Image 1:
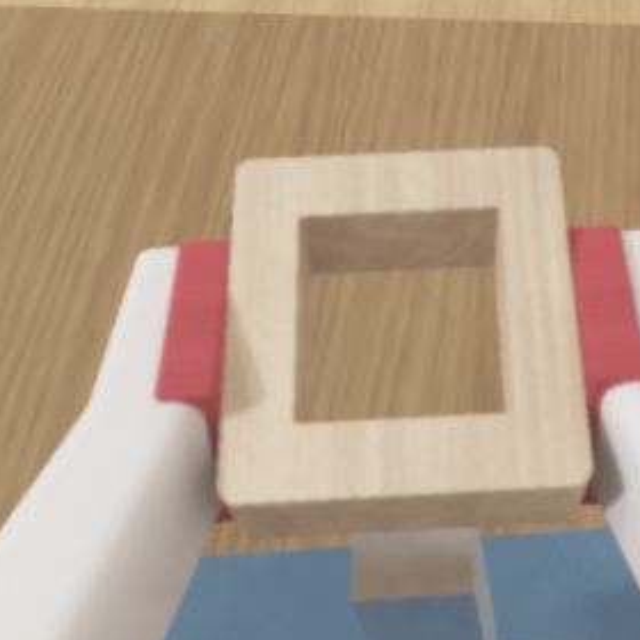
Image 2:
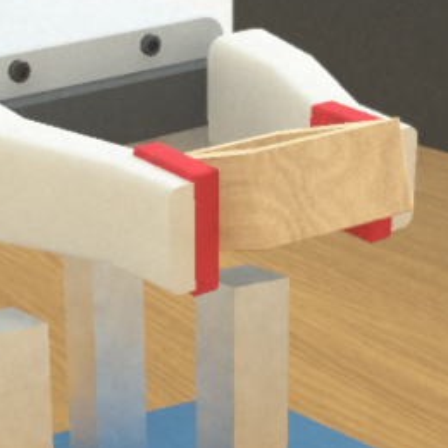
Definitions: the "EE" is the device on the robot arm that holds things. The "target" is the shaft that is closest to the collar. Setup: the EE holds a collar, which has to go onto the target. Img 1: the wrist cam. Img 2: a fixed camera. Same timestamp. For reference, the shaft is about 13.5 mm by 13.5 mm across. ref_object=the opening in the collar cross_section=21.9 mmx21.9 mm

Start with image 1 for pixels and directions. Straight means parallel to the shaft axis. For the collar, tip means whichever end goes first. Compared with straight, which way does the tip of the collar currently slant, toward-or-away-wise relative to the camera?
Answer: Away from the camera
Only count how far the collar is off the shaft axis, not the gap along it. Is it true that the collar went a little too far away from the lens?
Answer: Yes
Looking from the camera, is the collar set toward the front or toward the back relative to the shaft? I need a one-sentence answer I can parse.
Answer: It is set toward the back.
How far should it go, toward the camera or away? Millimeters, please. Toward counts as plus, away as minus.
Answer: +13.9 mm
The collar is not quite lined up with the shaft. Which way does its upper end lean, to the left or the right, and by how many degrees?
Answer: To the right, 2°
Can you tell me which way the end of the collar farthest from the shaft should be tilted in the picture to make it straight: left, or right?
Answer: Left
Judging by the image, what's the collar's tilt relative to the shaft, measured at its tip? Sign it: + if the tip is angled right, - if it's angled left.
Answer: -2°
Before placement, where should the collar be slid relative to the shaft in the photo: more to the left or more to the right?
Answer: It should be slid more to the left.
